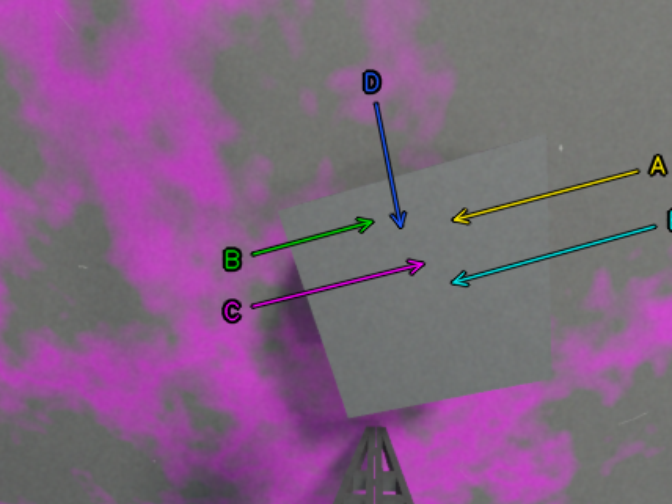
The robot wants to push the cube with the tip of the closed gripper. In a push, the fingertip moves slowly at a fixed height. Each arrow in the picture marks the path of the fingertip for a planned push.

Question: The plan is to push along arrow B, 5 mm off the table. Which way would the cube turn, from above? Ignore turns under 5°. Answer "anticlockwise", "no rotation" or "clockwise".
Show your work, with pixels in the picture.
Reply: The push goes from (253, 254) to (371, 222).
In the picture, it goes mostly right.
The center of mass is at (418, 275). Projected to the push's height, it's at (412, 261).
The push's line passes above the center of mass.
Pushing right, above the center of mass, turns it clockwise.
Answer: clockwise
